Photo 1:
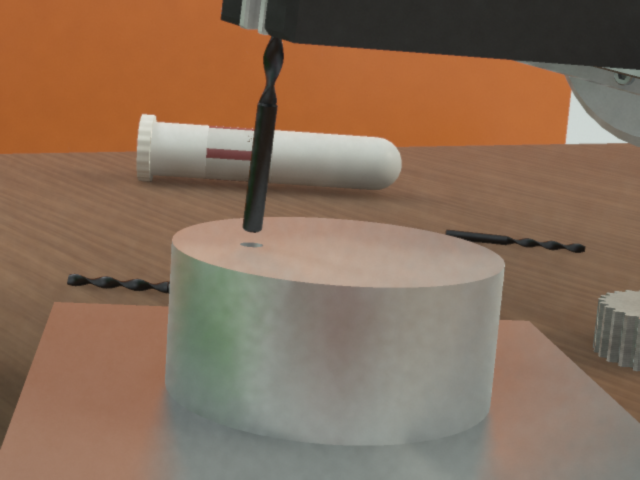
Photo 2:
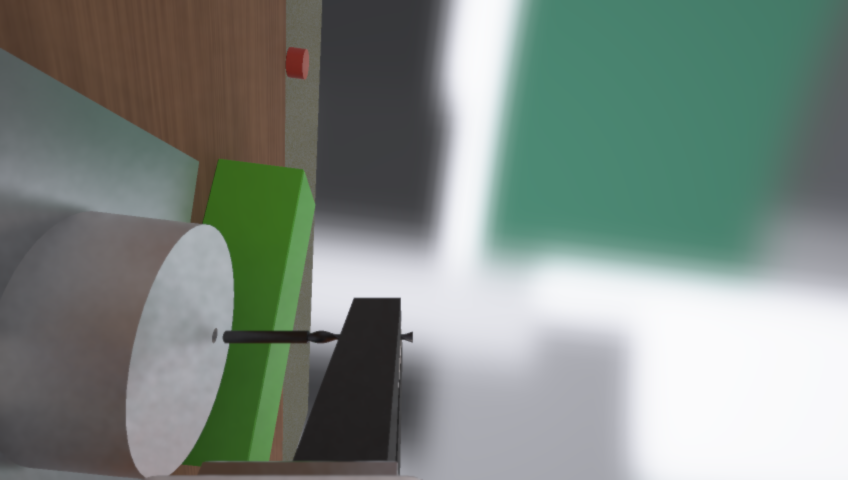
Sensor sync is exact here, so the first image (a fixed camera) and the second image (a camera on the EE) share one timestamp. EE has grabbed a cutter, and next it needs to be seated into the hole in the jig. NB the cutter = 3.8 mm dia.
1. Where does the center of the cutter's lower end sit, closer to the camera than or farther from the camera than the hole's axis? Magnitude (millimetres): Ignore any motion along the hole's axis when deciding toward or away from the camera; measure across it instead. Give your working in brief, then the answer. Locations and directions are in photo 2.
Photo 2: leading end at (224, 336), hole at (214, 335)
Photo 1: leading end at (251, 230), hole at (251, 244)
Let g be the gap along the axis, d the offset away from photo 2's camera, and s the offset downward in photo 2
s ≈ 0.1 mm
In photo 2 it looks 2.7 mm out along the axis: 0.95 g + 0.31 d = 2.7
In photo 1 it looks -0.1 mm across the axis (right is positive): -1.0 d + 0.07 s = -0.1
Solving: g = 2.8 mm, d = 0.1 mm
So: Farther, 0.1 mm
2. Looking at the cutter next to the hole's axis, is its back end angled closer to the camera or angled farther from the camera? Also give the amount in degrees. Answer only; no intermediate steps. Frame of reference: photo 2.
Closer, 4°
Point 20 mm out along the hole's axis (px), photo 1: (258, 139)
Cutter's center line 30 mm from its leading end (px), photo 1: (271, 73)
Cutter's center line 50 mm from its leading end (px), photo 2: (397, 336)
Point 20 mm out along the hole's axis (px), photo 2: (284, 343)
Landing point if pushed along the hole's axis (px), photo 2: (214, 335)
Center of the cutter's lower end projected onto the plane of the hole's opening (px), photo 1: (251, 244)
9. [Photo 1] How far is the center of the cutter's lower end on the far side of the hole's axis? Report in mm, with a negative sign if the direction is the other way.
0.1
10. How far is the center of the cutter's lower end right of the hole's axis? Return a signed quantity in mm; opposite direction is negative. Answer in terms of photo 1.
-0.1
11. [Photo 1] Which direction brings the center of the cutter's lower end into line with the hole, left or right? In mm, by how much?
Right, 0.1 mm
